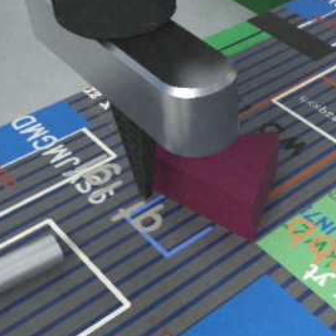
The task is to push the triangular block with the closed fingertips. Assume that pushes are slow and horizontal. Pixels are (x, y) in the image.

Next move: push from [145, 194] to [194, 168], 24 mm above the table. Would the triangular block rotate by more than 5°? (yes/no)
yes
